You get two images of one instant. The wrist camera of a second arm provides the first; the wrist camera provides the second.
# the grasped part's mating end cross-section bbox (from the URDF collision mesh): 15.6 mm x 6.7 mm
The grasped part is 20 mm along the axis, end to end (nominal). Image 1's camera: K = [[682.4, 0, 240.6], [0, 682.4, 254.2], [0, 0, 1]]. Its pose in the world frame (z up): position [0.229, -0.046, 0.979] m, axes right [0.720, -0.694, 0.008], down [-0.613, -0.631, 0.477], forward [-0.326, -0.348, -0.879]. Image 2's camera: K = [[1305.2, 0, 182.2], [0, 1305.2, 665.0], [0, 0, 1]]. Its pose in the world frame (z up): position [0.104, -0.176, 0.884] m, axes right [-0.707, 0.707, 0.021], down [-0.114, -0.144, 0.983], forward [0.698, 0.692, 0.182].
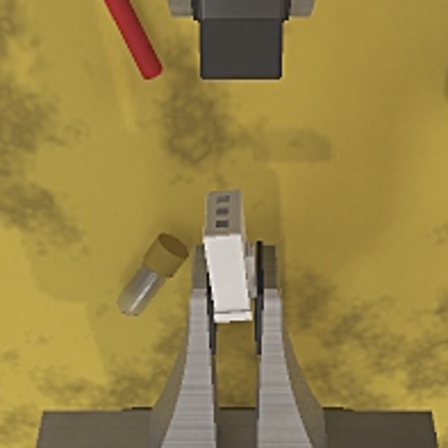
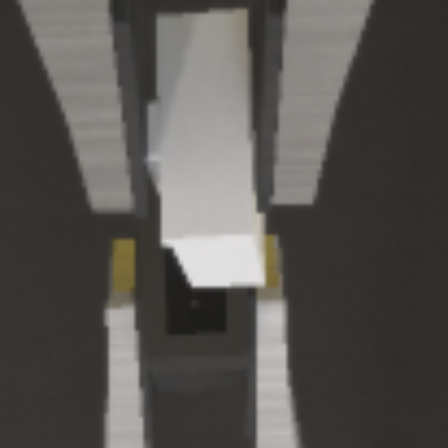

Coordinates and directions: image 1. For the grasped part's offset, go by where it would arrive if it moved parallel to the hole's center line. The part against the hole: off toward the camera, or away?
toward the camera
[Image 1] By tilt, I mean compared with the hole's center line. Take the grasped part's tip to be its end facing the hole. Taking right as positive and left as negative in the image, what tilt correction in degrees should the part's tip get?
6°
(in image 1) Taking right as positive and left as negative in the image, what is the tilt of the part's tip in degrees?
-6°
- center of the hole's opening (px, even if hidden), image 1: (241, 54)
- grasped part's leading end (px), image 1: (222, 211)
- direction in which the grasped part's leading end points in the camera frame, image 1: [-0.10, -0.80, -0.59]
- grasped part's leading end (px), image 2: (226, 201)
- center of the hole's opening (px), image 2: (194, 263)
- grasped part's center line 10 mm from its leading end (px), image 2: (216, 166)
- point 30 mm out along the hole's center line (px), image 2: (189, 179)
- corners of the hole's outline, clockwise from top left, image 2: (161, 194), (222, 192), (226, 332), (165, 334)
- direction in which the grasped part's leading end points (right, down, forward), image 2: [0.12, -0.05, 0.99]
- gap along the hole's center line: 29.1 mm
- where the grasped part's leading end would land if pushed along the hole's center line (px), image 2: (224, 279)
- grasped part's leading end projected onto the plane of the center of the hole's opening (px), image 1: (219, 58)
